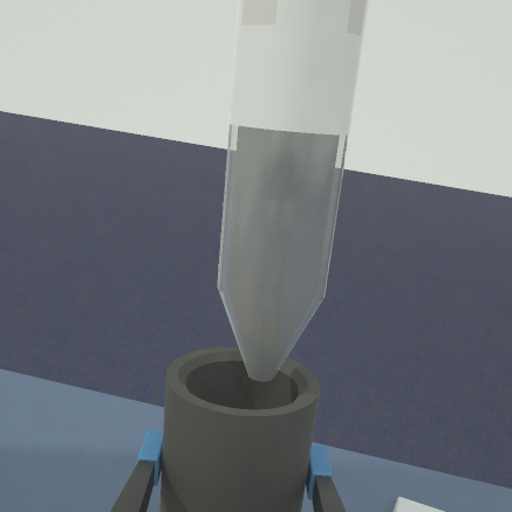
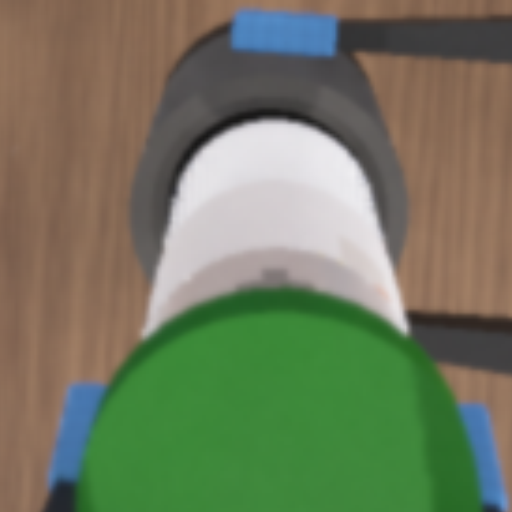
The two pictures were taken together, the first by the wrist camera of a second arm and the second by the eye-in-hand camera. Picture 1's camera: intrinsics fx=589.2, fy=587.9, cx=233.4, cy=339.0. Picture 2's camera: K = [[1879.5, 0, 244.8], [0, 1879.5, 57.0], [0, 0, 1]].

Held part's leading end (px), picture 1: (261, 375)
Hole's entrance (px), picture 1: (243, 377)
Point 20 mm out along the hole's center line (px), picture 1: (250, 302)
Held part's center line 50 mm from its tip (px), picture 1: (284, 169)
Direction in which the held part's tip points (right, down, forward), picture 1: [-0.08, 0.92, 0.38]
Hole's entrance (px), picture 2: (268, 213)
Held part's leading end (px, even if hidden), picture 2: (272, 183)
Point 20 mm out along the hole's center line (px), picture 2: (269, 248)
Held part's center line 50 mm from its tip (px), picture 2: (274, 277)
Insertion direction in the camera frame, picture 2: [0.01, -0.14, 0.99]
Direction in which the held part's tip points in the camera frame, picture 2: [0.01, -0.14, 0.99]
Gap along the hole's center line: 1 mm
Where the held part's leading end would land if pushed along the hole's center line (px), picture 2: (272, 181)
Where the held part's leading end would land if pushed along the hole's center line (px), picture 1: (260, 379)
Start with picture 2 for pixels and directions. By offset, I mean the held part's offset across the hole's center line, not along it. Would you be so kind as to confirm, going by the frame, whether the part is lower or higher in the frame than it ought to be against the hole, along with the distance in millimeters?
Higher, 4 mm
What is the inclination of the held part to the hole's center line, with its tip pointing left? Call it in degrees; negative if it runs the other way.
0.0
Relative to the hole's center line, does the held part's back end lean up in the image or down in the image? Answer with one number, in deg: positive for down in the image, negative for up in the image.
0.0
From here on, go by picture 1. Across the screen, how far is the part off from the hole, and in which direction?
4 mm to the right
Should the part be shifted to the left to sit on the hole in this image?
Yes
